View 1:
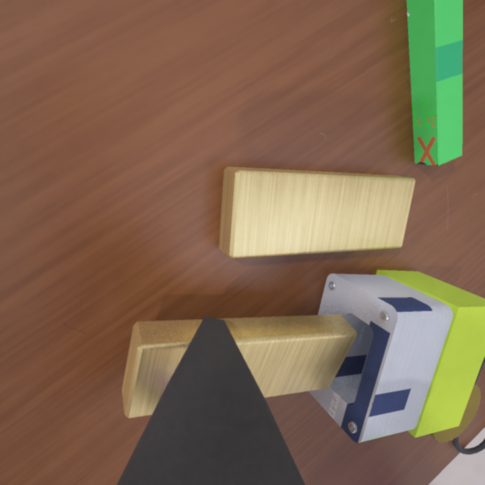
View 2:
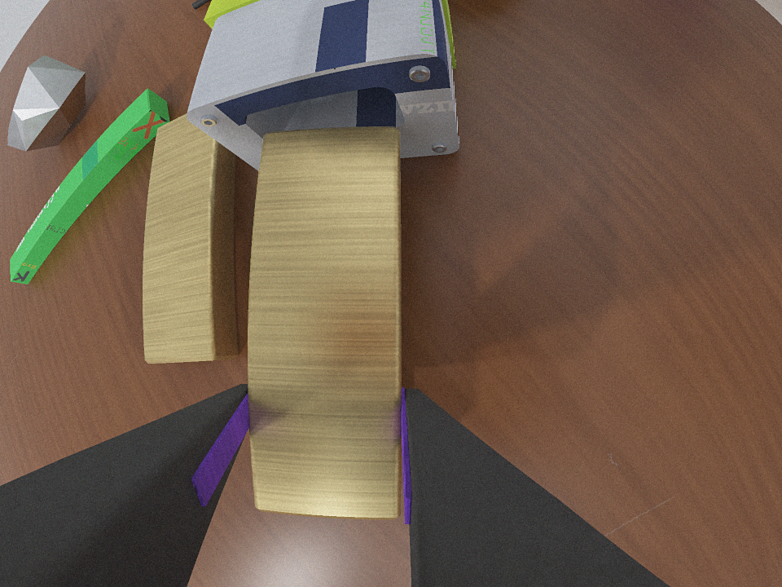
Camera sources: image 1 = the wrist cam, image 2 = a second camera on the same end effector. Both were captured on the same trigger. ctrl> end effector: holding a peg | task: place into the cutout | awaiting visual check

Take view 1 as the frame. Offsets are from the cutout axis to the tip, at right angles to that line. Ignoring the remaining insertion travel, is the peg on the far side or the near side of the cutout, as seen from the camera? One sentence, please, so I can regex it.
It is on the far side.
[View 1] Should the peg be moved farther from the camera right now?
No
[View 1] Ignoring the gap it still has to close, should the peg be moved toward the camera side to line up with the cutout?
Yes
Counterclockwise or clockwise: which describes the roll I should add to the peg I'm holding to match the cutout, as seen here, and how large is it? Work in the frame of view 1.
Counterclockwise, 13°.
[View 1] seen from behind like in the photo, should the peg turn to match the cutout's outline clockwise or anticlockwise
anticlockwise
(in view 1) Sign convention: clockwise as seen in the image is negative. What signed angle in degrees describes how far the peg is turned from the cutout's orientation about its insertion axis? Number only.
-13
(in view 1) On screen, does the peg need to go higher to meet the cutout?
No
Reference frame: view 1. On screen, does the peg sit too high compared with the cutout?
Yes
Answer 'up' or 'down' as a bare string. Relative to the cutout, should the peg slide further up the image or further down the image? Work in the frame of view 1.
down
